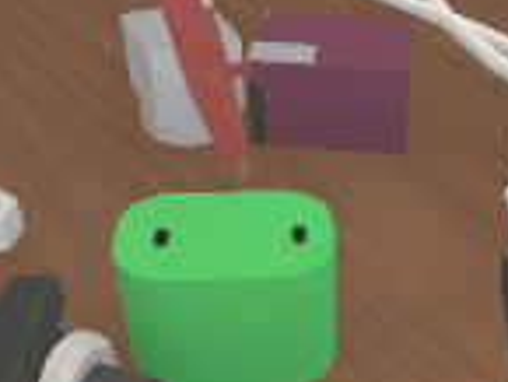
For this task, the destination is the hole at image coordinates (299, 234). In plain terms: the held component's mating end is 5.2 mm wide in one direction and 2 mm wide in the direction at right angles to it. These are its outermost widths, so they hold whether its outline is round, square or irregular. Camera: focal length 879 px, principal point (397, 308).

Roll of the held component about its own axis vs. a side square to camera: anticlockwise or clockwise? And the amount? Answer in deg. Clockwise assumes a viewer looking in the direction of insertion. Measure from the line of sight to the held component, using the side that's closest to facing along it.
Hard to tell from this view: probably between 35° clockwise and 17° anticlockwise. I'd look again from closer, or from another side.
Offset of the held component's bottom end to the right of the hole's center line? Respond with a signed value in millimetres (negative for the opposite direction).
-10.1
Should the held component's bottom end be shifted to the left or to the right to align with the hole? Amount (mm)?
10.1 mm right
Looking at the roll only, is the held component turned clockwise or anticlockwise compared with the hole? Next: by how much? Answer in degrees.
Hard to tell from this view: probably between 16° clockwise and 36° anticlockwise. A closer look or another angle would help.
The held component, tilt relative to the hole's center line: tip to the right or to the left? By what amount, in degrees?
13° right
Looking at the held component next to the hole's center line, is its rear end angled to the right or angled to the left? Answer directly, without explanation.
left
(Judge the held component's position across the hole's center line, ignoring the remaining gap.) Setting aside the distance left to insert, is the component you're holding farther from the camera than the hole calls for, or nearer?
Farther
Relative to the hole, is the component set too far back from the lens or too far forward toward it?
Too far back from the lens, 8.2 mm.
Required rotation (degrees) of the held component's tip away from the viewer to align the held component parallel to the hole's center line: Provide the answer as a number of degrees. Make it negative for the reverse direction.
5
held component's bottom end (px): (244, 178)
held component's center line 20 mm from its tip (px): (212, 83)
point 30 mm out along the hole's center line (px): (295, 96)
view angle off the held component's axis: 64°
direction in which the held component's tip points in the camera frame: [0.19, 0.77, 0.60]
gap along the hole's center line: 8.1 mm
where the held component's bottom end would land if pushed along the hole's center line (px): (247, 212)
